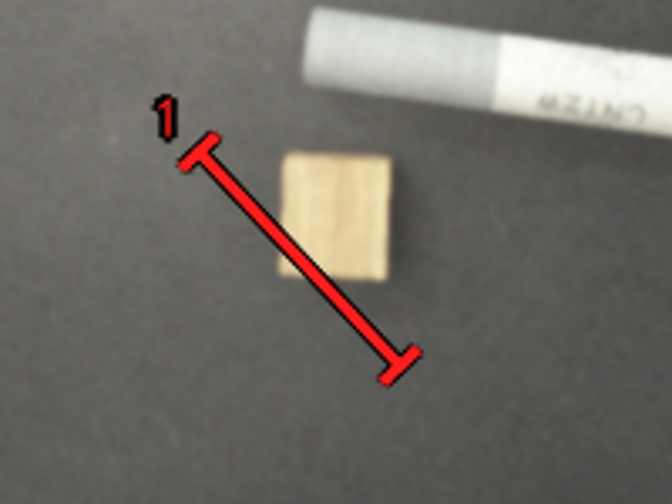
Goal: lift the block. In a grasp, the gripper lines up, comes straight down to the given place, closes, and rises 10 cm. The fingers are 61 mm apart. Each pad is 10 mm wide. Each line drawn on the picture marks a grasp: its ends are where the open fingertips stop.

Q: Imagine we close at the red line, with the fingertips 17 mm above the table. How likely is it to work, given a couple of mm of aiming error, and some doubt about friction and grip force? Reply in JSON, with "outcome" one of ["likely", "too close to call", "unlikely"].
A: {"outcome": "unlikely"}
